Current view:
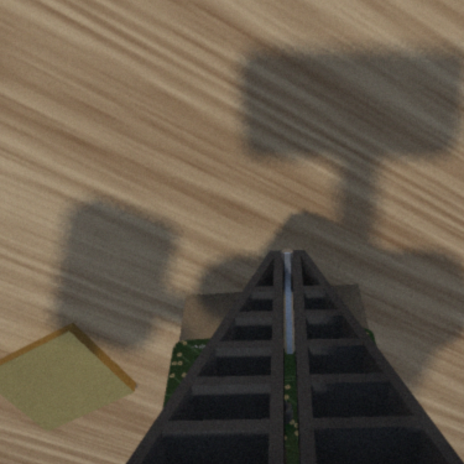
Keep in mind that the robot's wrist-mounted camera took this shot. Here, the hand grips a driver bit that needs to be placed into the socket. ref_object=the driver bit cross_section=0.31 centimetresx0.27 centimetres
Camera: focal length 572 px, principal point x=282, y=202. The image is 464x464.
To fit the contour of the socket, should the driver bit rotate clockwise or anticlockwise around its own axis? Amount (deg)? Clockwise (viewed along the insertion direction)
Can't tell exactly from this view: somewhere between 22° clockwise and 14° anticlockwise. A closer look or another angle would help.
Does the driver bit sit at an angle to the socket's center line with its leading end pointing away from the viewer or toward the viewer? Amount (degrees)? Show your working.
If it were straight, the driver bit would be seen about 44° from end-on
It's seen about 52° from end-on
Its back end leans 52 - 44 = 8° away from the viewer, so its leading end points toward the viewer
Final answer: 8° toward
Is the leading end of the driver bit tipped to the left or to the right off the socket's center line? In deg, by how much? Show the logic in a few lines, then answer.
Leading end at x=289, y=351
30 mm back along its center line: x=287, y=260
If it were straight, that would be at x=284, y=269
The difference has a component of 3.9 px to the right
At about 3.75 px/mm, that's 3.9 / 3.75 = 1.0 mm
Its back end leans asin(1.0 / 30) = 2° that way, so its leading end points to the left
Final answer: 2° left
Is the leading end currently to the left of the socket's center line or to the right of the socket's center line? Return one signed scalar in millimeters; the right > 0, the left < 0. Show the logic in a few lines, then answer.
Leading end at x=289, y=351, socket at x=282, y=407
Gap along the axis ≈ 24.2 mm
Pushed straight in, it lands at x=293, y=407
Its miss has a component of 10.4 px to the right
Scale that way ≈ 3.2 px/mm
Offset = 10.4 / 3.2 = 3.2 mm
Final answer: 3.2
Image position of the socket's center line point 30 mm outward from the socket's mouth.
x=277, y=336
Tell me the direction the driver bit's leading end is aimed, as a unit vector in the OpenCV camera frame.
[0.02, 0.92, 0.40]
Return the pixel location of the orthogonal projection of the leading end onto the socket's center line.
x=278, y=351
